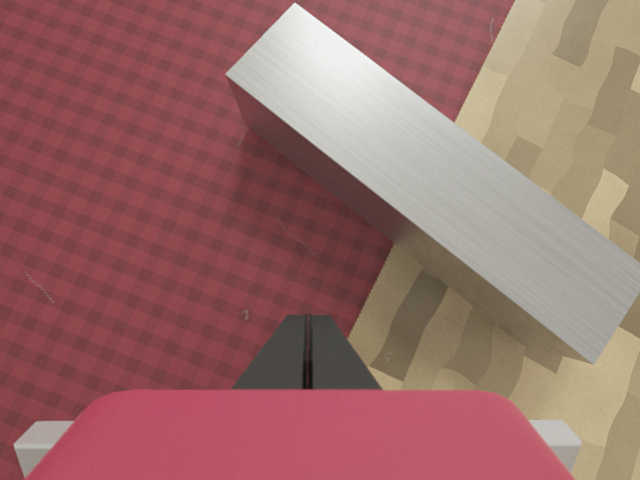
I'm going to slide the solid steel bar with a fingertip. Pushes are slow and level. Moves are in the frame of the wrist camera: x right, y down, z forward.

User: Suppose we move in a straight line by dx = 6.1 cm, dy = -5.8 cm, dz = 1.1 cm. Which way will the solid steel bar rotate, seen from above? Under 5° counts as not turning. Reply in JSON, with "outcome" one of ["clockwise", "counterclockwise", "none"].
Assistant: {"outcome": "counterclockwise"}
